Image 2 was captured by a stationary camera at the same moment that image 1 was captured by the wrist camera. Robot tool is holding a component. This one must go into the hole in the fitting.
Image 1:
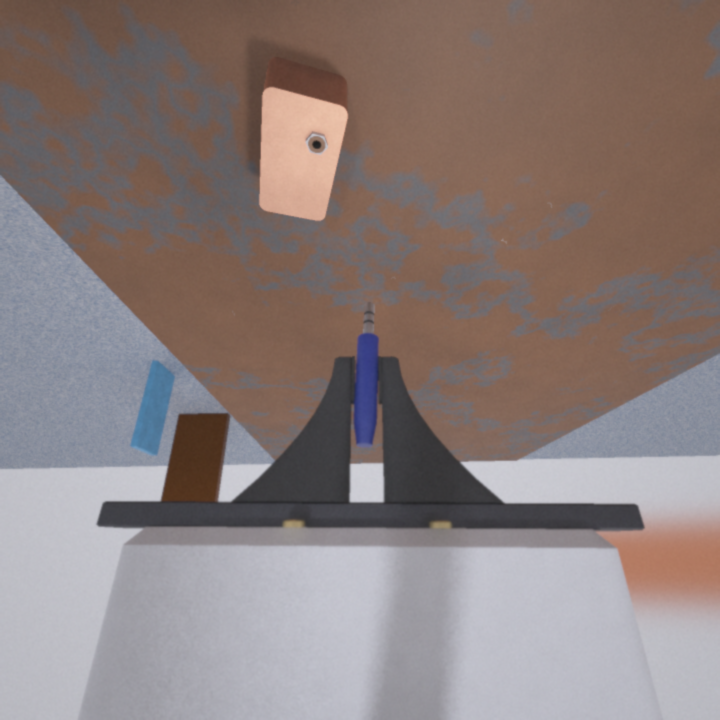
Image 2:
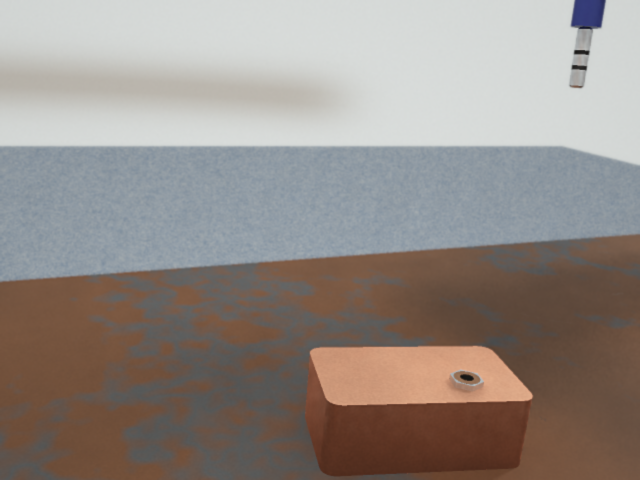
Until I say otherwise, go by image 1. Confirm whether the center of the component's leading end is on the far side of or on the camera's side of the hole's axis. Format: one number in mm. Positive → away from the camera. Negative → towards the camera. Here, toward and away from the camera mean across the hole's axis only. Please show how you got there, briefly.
Image 1: tip at (369, 304), hole at (316, 144)
Image 2: tip at (575, 87), hole at (466, 377)
Let g be the gap along the axis, d the offset away from image 1's camera, and s the offset to the right in image 1
s ≈ 21.0 mm
In image 1 it looks 45.3 mm out along the axis: 0.55 g + 0.83 d - 0.08 s = 45.3
In image 2 it looks 72.5 mm out along the axis: 0.89 g - 0.28 d - 0.36 s = 72.5
Solving: g = 89.2 mm, d = -2.5 mm
Final answer: -2.5

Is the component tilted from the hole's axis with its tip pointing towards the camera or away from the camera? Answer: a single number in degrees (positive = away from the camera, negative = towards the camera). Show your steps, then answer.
If it were straight, the component would be seen about 55° from end-on
It's seen about 53° from end-on
Its tail end leans 55 - 53 = 2° towards the camera, so its tip points away from the camera
Final answer: 2

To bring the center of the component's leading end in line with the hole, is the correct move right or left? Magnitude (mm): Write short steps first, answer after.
Tip at (369, 304), hole at (316, 144)
Gap along the axis ≈ 89.0 mm
Pushed straight in, it lands at (363, 141)
Its miss has a component of 46.4 px right
Scale that way ≈ 2.21 px/mm
Offset = 46.4 / 2.21 = 21.0 mm
Final answer: left, 21.0 mm
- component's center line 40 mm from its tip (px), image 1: (365, 414)
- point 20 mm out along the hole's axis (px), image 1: (315, 174)
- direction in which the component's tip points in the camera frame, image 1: [0.04, -0.88, 0.48]
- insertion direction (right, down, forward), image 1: [-0.02, -0.89, 0.45]
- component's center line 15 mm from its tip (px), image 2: (586, 22)
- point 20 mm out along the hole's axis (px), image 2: (476, 317)
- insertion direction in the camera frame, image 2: [-0.07, 0.95, 0.29]
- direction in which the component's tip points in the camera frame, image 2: [-0.08, 0.97, 0.23]
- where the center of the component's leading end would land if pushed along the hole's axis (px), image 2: (516, 412)

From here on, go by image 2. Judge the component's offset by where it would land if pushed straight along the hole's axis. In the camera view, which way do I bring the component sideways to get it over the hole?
To the left

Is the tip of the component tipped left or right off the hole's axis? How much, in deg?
right, 1°
